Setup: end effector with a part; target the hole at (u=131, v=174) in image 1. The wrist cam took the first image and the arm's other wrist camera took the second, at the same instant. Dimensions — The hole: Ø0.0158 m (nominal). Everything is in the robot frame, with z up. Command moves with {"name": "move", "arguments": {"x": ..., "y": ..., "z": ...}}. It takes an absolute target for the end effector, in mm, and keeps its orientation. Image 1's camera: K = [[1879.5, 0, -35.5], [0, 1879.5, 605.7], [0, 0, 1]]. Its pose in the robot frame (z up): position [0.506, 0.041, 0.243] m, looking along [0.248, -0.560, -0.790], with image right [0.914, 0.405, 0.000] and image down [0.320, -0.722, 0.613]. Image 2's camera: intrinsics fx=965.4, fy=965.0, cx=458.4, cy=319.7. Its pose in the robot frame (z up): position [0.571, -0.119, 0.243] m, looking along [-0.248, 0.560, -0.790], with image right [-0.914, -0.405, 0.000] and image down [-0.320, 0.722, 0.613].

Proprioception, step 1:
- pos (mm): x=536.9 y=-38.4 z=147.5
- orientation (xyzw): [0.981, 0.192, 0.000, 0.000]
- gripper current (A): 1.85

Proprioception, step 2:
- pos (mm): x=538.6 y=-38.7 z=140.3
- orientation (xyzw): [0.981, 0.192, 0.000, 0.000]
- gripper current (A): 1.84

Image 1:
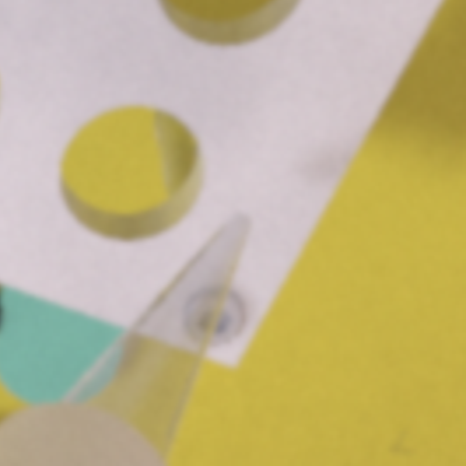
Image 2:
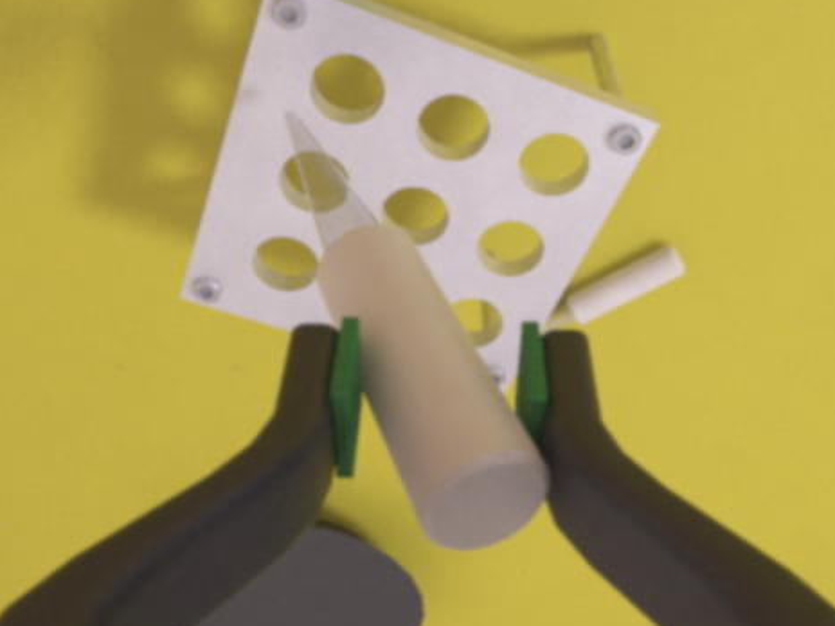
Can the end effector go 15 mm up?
{"name": "move", "arguments": {"x": 538.6, "y": -38.7, "z": 155.3}}
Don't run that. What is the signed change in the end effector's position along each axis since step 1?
x=1.7 y=-0.3 z=-7.2
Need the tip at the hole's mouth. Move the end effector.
{"name": "move", "arguments": {"x": 529.3, "y": -43.0, "z": 128.5}}
